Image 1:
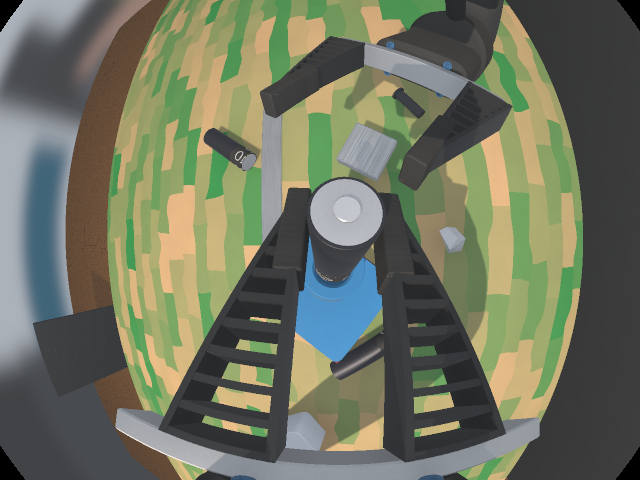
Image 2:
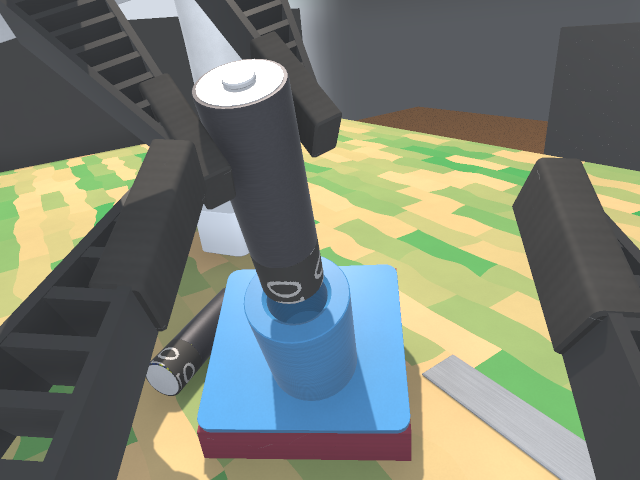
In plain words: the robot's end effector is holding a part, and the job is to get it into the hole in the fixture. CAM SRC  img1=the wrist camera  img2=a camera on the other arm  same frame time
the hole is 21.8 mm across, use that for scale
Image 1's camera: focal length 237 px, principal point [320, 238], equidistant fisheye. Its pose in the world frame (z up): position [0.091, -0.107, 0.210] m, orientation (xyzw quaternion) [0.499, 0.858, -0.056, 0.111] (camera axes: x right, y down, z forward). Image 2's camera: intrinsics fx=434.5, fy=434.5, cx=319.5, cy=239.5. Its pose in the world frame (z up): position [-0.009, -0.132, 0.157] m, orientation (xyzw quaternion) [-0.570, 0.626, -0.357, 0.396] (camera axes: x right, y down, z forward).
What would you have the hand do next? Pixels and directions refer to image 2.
It's lined up and straight, so slide it straight in.
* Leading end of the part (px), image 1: [334, 263]
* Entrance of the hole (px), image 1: [333, 267]
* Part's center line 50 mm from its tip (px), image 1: [341, 234]
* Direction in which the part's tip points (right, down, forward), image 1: [0.01, 0.29, 0.96]
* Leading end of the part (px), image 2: [292, 277]
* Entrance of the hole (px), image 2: [296, 294]
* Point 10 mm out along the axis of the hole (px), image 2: [291, 277]
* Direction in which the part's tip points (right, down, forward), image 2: [0.11, 0.66, 0.74]
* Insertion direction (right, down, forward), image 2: [0.11, 0.66, 0.75]
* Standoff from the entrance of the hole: 10 mm
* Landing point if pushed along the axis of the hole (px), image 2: [297, 294]
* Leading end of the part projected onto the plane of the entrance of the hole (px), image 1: [333, 266]
